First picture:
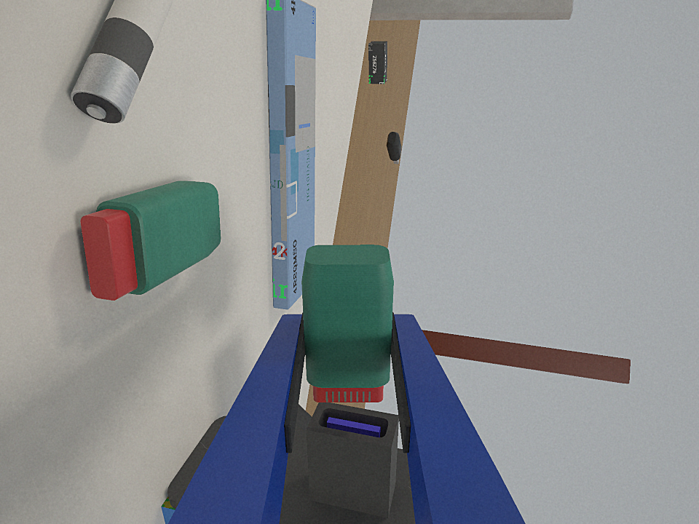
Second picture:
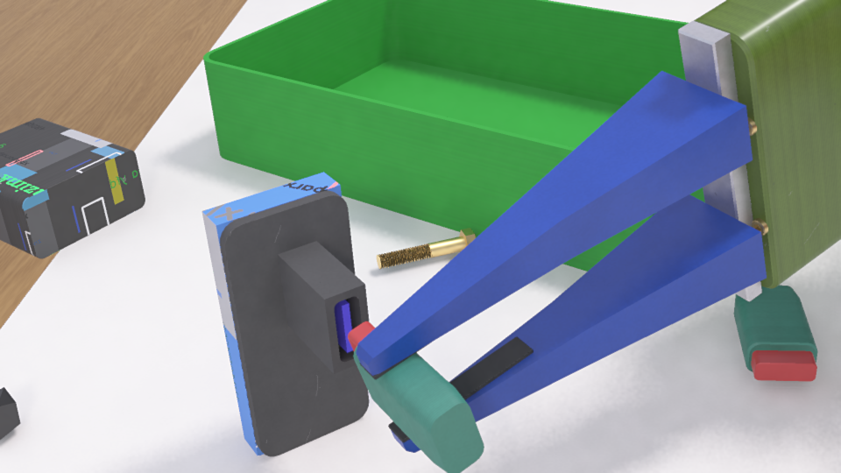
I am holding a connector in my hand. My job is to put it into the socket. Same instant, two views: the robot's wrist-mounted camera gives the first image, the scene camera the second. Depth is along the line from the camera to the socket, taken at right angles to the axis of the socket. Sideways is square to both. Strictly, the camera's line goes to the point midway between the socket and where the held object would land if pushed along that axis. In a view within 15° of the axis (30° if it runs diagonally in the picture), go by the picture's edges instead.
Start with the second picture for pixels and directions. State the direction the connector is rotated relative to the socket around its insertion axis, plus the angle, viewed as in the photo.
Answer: counterclockwise, 15°
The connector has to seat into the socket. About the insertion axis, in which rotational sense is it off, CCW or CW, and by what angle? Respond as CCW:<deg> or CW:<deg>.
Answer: CCW:15
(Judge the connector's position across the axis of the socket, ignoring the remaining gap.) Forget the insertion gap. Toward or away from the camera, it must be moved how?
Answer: Toward the camera
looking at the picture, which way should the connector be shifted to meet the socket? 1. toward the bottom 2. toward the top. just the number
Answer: 2
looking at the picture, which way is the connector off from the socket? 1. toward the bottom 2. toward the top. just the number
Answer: 1
